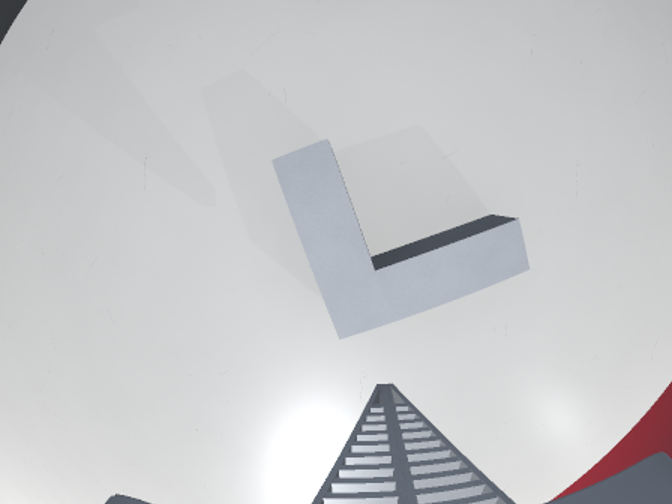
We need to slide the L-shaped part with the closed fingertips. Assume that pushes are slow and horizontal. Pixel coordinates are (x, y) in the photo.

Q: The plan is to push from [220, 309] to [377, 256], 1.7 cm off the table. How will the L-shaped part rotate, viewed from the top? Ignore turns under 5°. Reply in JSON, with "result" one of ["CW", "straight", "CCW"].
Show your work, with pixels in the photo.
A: In the photo, it goes mostly right.
The center of mass is at [388, 250].
The push's line passes through the center of mass.
Pushing right, through the center of mass, slides it with almost no turn.
Answer: {"result": "straight"}
